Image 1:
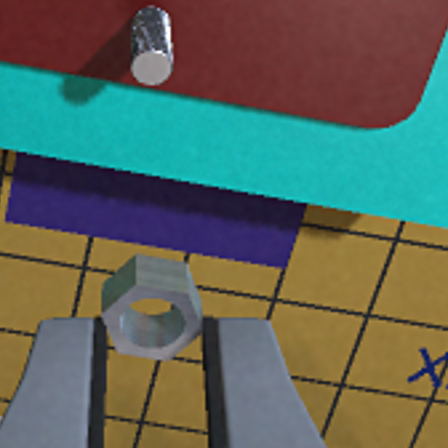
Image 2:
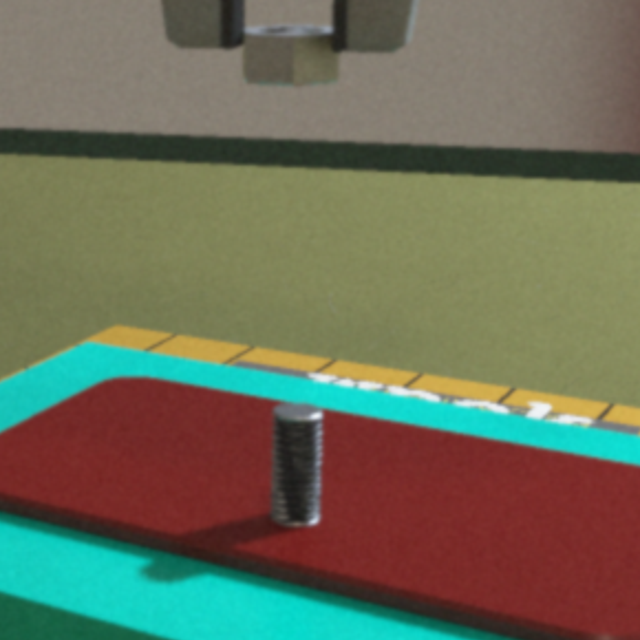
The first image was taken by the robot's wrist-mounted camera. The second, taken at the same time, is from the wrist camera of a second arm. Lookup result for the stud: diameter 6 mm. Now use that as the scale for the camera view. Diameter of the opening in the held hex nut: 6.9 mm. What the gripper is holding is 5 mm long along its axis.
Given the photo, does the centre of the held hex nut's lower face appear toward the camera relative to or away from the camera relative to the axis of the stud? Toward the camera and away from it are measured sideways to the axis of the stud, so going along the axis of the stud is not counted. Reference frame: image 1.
away
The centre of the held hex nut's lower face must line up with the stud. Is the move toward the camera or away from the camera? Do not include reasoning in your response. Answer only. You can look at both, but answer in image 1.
toward
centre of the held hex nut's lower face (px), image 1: [152, 290]
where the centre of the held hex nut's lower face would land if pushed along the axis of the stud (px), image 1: [149, 103]
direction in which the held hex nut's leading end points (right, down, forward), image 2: [0.02, 0.95, 0.33]
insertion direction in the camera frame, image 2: [0.02, 0.95, 0.33]
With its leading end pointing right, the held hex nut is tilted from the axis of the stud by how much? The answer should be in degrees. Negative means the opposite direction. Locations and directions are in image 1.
0
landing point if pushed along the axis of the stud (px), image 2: [282, 425]
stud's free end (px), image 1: [151, 68]
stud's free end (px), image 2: [297, 409]
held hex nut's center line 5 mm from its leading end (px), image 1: [152, 323]
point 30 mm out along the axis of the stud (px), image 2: [303, 152]
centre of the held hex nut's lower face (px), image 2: [289, 79]
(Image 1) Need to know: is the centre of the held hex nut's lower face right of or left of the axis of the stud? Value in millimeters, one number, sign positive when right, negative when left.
0
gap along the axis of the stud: 39 mm
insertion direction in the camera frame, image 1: [0.03, -0.42, 0.91]
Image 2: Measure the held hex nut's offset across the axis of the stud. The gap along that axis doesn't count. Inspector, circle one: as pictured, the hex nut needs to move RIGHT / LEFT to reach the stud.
Right
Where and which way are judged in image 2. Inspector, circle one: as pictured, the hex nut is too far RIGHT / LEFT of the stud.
Left
